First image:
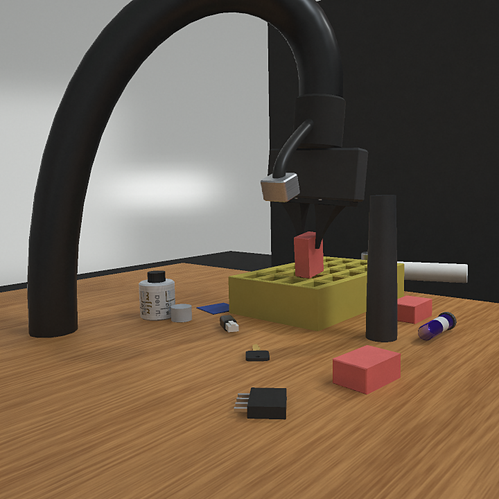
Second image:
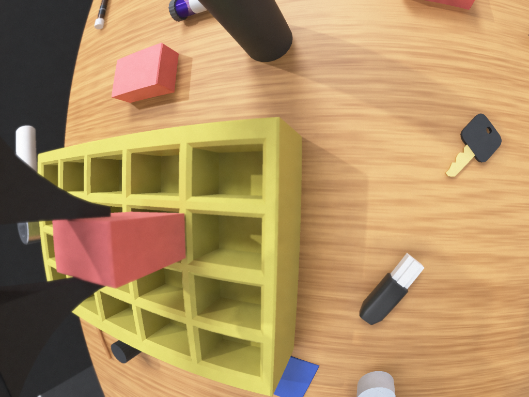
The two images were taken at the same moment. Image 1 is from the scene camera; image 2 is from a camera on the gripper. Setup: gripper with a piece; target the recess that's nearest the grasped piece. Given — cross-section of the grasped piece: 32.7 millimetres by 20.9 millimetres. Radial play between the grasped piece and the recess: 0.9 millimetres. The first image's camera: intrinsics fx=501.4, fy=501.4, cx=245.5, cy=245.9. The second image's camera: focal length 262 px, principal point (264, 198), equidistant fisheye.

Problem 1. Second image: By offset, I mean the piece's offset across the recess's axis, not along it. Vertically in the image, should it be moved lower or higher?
Higher

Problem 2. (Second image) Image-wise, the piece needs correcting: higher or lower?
Higher

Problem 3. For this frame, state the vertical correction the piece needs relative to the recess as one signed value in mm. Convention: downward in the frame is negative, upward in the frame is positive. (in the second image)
+1 mm

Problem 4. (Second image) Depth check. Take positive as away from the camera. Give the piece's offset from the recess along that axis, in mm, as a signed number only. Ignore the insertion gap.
-7

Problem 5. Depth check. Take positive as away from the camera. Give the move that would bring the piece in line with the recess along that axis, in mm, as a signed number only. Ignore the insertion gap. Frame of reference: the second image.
+7

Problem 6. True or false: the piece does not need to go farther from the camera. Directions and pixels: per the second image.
False

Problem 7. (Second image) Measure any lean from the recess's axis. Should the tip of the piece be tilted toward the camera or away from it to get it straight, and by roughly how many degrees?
Toward the camera, 8.9°

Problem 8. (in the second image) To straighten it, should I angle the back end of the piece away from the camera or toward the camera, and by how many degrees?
Away from the camera, 8.9 degrees

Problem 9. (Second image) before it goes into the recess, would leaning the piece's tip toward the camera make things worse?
no
